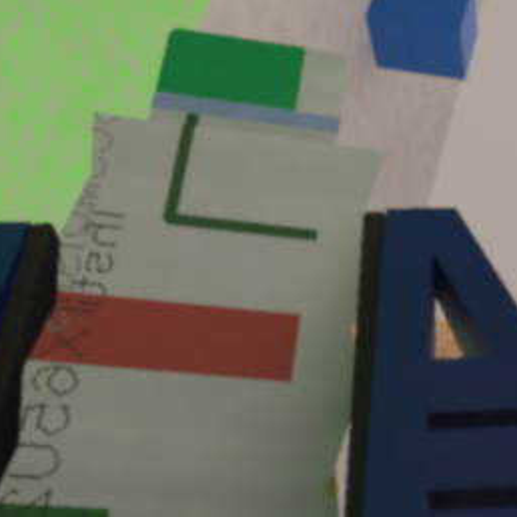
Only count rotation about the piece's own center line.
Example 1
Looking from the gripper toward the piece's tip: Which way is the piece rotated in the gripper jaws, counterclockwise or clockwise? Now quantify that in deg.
13° clockwise
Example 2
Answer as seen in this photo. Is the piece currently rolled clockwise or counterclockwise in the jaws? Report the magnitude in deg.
13° clockwise
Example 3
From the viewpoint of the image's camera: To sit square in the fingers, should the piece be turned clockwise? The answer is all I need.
no
